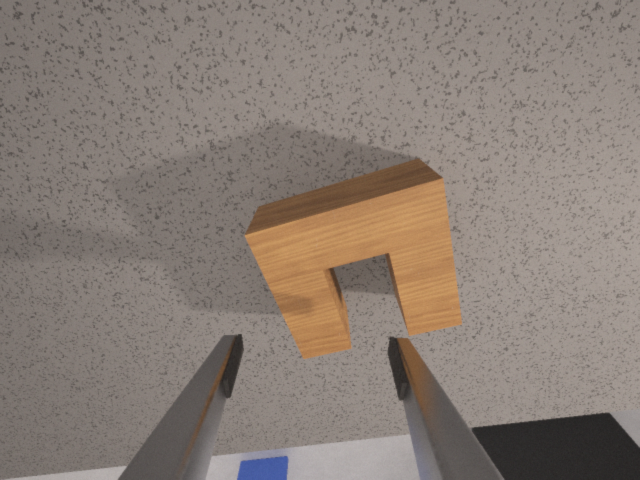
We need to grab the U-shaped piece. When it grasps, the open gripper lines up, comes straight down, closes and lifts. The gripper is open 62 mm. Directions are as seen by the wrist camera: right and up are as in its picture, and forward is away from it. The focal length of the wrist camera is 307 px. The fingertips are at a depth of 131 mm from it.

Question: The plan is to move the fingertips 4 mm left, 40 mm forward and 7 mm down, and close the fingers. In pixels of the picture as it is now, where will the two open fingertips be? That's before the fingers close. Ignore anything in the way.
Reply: [253, 330] and [365, 332]

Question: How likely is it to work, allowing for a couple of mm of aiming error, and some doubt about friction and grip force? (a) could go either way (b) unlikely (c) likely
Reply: c
